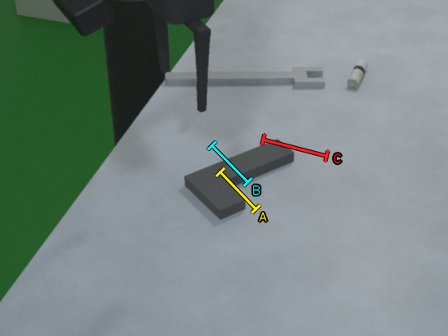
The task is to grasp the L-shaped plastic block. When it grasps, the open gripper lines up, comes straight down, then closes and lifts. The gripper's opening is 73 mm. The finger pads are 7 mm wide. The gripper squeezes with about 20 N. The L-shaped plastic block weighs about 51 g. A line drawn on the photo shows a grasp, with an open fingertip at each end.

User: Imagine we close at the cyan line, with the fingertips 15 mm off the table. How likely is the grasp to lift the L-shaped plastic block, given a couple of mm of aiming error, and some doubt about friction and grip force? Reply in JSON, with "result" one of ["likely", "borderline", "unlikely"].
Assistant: {"result": "unlikely"}
